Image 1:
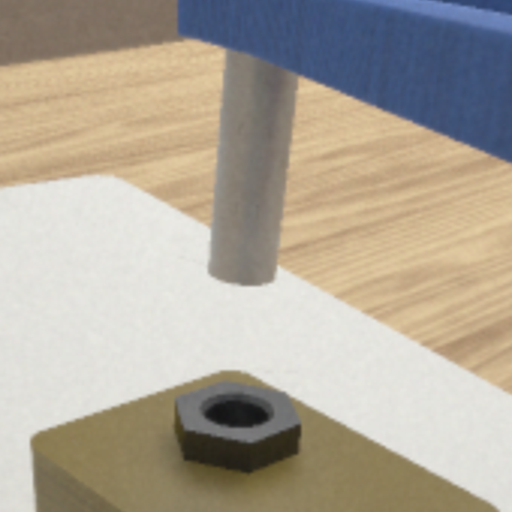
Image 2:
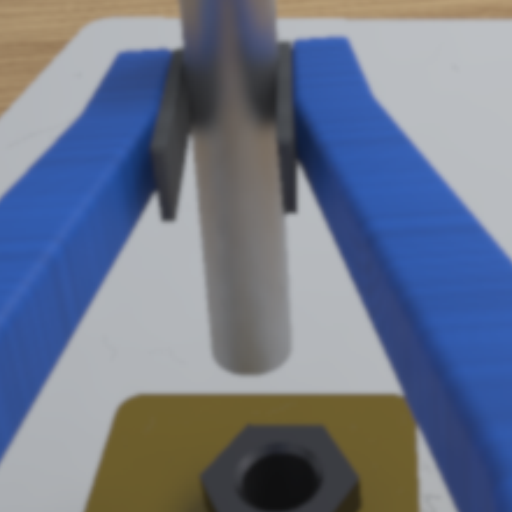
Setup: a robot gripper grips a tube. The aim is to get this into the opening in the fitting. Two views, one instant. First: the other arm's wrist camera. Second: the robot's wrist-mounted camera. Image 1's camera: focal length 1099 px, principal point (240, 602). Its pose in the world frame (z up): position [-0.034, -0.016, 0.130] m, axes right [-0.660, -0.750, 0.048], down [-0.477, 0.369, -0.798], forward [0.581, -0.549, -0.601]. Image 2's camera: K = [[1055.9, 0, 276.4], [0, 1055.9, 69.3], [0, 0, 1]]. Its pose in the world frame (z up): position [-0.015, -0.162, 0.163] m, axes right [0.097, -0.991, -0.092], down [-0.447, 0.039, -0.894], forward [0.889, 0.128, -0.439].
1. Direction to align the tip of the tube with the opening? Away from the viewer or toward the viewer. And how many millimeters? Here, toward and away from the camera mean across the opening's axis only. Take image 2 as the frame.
away, 0.6 mm
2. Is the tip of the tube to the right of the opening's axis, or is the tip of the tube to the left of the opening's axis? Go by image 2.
left
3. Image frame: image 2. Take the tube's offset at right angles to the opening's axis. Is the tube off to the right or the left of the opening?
It's off to the left.
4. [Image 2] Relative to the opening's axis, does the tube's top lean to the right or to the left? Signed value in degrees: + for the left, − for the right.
-3
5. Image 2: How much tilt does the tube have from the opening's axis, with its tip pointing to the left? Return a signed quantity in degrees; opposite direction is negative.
3
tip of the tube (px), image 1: (241, 273)
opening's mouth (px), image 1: (237, 410)
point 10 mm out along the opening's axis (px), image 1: (239, 359)
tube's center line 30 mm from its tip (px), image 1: (260, 79)
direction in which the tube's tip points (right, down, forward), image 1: [-0.10, 0.81, 0.58]
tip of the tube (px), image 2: (251, 347)
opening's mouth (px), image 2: (278, 476)
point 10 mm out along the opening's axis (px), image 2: (272, 427)
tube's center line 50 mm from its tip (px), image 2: (229, 25)
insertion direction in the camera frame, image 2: [0.09, 0.89, 0.44]
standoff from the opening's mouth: 26.1 mm
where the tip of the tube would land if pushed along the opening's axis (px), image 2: (269, 481)
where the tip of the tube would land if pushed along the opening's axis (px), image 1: (234, 413)
